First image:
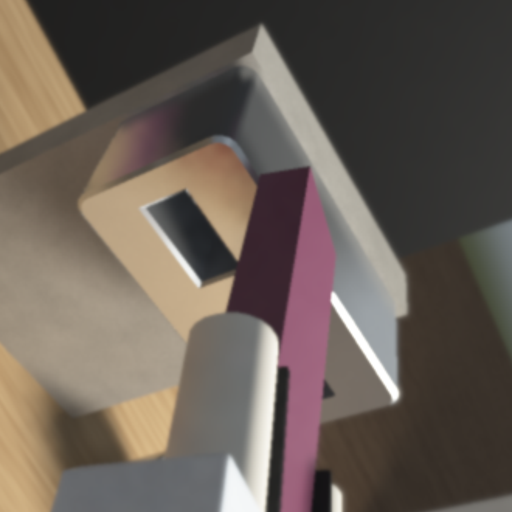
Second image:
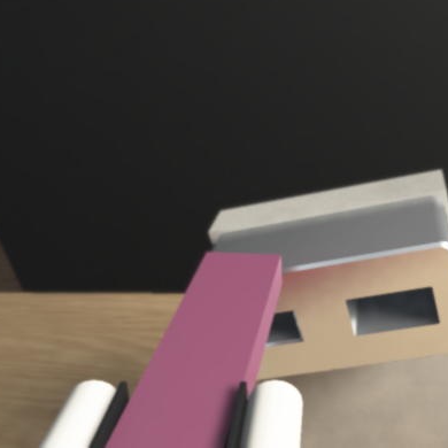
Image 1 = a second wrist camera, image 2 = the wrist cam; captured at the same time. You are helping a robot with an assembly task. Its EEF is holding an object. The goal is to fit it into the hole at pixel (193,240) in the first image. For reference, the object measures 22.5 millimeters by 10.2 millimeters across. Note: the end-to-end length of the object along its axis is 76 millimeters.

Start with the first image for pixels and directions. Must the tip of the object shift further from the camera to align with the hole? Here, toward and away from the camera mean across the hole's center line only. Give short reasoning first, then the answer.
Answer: The first image: leading end at [299, 213], hole at [193, 240]
The second image: leading end at [245, 266], hole at [262, 331]
Let g be the gap along the axis, d the offset away from the first image's camera, and s the offset to the right in the first image
s ≈ 20.5 mm
In the first image it looks -11.7 mm out along the axis: 0.64 g + 0.77 d - 0.07 s = -11.7
In the second image it looks -10.7 mm across the axis (right is positive): 0.98 d + 0.2 s = -10.7
Solving: g = 2.1 mm, d = -15.1 mm
Answer: yes
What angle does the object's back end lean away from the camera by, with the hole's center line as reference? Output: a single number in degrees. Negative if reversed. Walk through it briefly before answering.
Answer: Leading end at [299, 213]
30 mm back along its center line: [282, 315]
If it were straight, that would be at [285, 314]
The difference has a component of 1.4 px further from the camera
At about 4.23 px/mm, that's 1.4 / 4.23 = 0.3 mm
Its back end leans asin(0.3 / 30) = 1° that way, so its leading end points nearer to the camera
Answer: 1
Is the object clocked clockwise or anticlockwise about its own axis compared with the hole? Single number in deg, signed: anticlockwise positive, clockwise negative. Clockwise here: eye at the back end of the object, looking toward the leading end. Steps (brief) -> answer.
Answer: Across its leading end, its midline runs from [278, 217] to [320, 210]
Matched to the hole, that would run from [280, 221] to [319, 206]
So it's rolled about 14° clockwise
Answer: -14
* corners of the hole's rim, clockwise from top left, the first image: [144, 209], [185, 192], [240, 270], [200, 284]
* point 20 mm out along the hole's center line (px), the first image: [173, 302]
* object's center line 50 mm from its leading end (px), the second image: [196, 392]
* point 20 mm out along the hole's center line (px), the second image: [249, 376]
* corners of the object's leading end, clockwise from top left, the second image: [209, 252], [279, 255], [280, 280], [211, 277]
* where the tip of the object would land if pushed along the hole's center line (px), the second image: [246, 263]
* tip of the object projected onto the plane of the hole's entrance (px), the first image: [300, 208]
